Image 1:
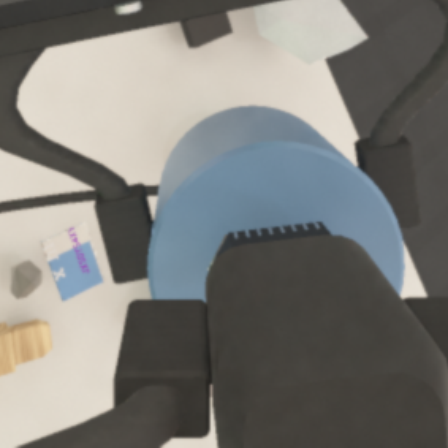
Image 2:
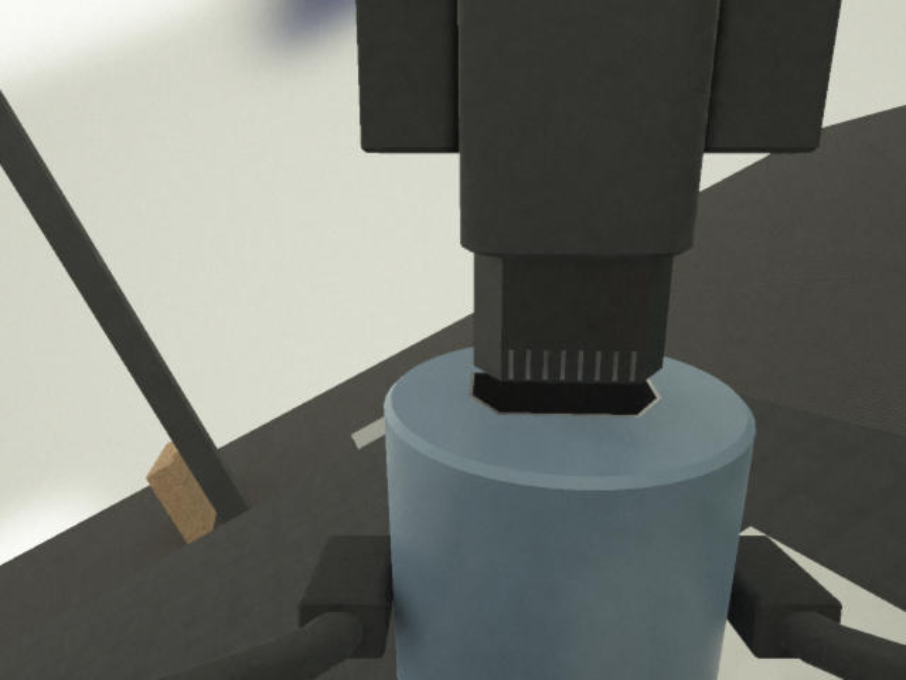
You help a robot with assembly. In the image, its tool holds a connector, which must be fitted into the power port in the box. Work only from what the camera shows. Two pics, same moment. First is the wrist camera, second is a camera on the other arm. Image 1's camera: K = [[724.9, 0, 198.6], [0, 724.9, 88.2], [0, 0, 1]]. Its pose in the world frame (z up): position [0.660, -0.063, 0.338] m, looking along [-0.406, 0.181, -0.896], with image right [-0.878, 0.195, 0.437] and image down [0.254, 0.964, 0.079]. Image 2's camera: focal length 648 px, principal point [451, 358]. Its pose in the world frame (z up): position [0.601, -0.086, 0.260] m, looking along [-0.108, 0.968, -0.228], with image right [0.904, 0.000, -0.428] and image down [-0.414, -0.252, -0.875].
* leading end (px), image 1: [278, 263]
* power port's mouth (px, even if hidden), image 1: [276, 268]
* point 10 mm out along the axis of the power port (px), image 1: [284, 289]
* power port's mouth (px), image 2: [562, 392]
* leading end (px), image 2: [565, 364]
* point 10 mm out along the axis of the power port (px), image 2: [566, 318]
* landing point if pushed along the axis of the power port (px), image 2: [564, 400]
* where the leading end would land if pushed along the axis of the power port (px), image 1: [275, 254]

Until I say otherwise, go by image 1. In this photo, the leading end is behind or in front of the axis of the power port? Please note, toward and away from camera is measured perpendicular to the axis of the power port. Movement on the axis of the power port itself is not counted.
in front
